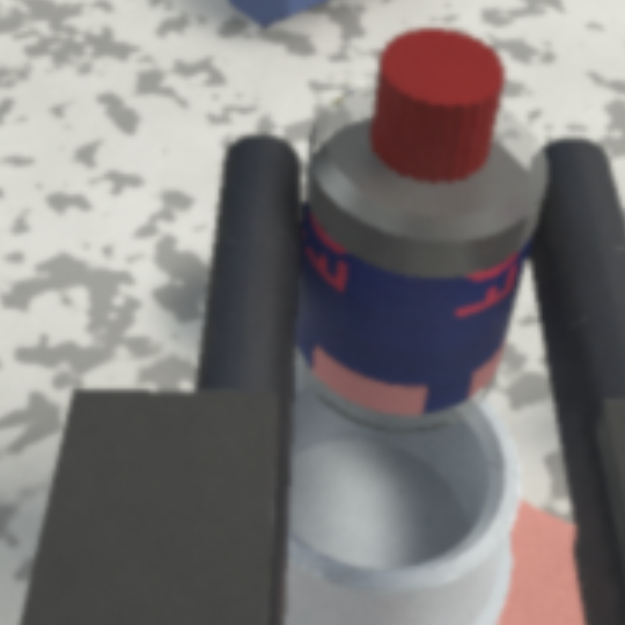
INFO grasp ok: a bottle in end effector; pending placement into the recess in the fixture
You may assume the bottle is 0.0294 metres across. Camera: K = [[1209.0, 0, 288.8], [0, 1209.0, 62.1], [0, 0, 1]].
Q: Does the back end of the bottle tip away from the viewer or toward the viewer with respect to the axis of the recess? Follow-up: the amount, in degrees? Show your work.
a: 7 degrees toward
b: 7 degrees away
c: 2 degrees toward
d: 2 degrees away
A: If it were straight, the bottle would be seen about 41° from end-on
It's seen about 39° from end-on
Its back end leans 41 - 39 = 2° toward the viewer, so its leading end points away from the viewer
So: c
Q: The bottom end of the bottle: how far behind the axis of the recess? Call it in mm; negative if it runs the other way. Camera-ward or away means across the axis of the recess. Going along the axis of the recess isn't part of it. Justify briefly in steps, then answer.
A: Leading end at [393, 353], recess at [376, 454]
Gap along the axis ≈ 11.1 mm
Pushed straight in, it lands at [385, 402]
Its miss has a component of 52.6 px away from the viewer
Scale that way ≈ 5.67 px/mm
Offset = 52.6 / 5.67 = 9.3 mm
So: 9.3
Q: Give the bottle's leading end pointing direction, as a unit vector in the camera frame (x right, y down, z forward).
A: [-0.05, 0.78, 0.62]
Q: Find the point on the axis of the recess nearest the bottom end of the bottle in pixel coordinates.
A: [385, 404]
